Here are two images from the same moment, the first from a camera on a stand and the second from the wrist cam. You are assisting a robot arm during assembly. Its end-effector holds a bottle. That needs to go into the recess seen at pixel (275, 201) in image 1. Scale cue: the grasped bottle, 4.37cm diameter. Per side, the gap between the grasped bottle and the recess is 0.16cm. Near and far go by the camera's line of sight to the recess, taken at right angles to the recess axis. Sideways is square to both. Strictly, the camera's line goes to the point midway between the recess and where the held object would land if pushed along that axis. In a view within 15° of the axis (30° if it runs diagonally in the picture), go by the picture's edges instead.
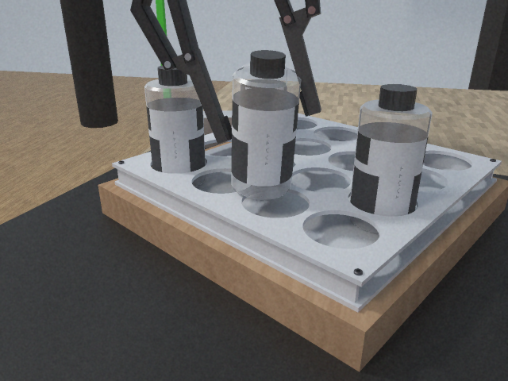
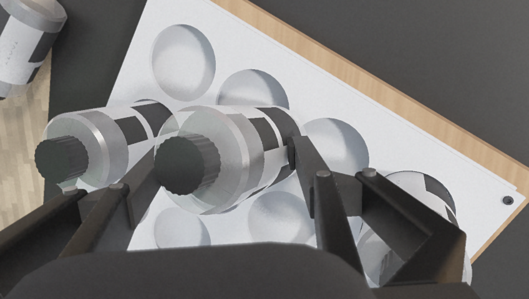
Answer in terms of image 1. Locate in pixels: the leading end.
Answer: (261, 185)
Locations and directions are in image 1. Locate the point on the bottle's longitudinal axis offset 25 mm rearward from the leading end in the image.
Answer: (262, 154)
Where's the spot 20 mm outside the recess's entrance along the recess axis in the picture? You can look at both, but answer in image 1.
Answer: (276, 174)
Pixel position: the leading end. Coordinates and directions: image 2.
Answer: (272, 142)
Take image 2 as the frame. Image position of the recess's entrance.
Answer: (251, 109)
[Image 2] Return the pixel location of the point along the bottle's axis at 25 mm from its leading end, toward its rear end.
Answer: (255, 147)
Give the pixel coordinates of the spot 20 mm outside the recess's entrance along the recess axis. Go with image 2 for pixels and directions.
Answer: (237, 113)
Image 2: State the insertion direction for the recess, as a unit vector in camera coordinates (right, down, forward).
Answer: [0.33, -0.20, 0.92]
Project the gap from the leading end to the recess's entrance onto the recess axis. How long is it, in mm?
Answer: 2 mm
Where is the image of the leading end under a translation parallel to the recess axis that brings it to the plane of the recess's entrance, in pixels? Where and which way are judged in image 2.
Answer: (273, 142)
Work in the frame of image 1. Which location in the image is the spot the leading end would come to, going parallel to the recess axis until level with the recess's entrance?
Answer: (261, 188)
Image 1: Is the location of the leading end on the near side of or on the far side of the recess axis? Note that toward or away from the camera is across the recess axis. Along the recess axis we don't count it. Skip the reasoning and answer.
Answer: far side
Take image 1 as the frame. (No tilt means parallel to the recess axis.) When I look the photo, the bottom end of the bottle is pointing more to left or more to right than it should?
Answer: left
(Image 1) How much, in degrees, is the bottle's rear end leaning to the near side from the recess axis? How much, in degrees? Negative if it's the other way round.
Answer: 6
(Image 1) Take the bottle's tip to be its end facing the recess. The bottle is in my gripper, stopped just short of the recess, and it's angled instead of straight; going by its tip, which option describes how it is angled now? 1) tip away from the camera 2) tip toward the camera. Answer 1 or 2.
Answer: 1
